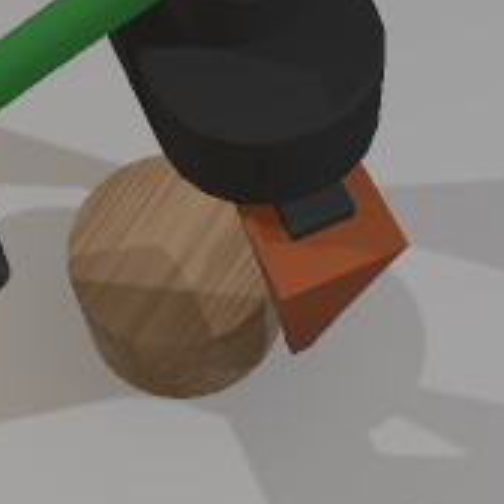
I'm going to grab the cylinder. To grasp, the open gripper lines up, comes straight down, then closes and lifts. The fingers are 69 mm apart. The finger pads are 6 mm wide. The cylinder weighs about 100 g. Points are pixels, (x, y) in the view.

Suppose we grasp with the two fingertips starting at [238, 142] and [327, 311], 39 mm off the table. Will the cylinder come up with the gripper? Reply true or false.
false
